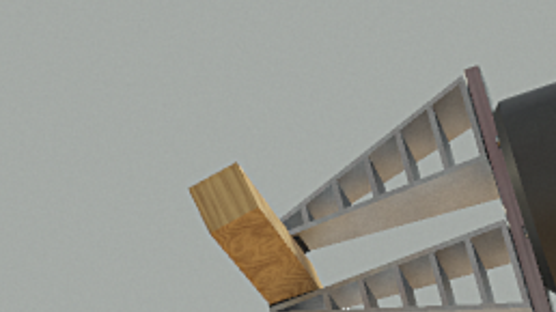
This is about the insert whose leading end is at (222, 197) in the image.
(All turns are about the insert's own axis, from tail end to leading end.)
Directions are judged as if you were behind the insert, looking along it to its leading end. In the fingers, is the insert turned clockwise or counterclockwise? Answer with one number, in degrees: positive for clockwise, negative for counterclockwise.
+11

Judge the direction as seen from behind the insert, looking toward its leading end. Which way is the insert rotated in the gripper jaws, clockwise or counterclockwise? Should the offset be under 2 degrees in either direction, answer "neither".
Clockwise

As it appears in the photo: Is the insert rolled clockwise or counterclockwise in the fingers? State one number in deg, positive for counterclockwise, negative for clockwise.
+11

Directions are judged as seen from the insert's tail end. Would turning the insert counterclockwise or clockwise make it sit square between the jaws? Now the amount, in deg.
11 degrees counterclockwise
